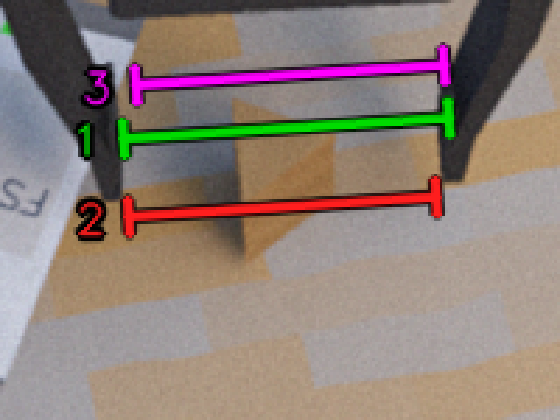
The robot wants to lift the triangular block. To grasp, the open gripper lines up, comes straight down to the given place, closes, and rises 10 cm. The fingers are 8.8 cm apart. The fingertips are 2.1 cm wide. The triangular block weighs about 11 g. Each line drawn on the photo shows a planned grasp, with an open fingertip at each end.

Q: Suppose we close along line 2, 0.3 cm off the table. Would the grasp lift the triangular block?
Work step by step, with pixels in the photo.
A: Open fingertips: (128, 216) and (436, 197)
Way in: clear.
The fingers overlap it by 3.7 cm from their tips.
Width at the pads: 2.6 cm
Once gripped, the pads press on it head-on.
Weight: about 11 g
Center of mass: (270, 177), 0.3 cm horizontally from the middle of where it's gripped
The pads can hold that.
Answer: Yes
